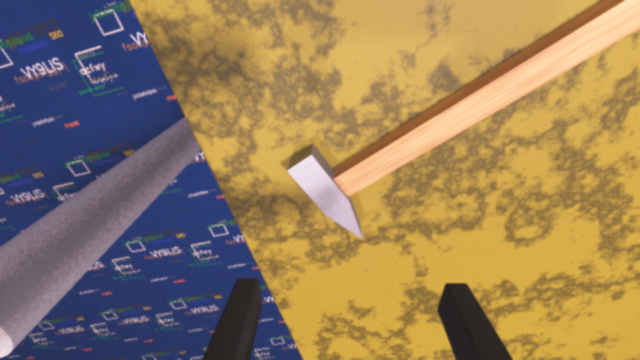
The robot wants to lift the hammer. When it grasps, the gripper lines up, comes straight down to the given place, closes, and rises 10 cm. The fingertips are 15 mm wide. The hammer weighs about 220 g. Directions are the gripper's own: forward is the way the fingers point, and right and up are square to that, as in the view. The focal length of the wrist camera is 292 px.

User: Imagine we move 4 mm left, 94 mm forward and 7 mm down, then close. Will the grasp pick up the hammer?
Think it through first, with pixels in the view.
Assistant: Open fingertips: (285, 179) and (382, 181)
Their height above the table: 26 mm
Way in: clear.
Between the pads: nothing. They close 6 mm short of it.
Answer: No
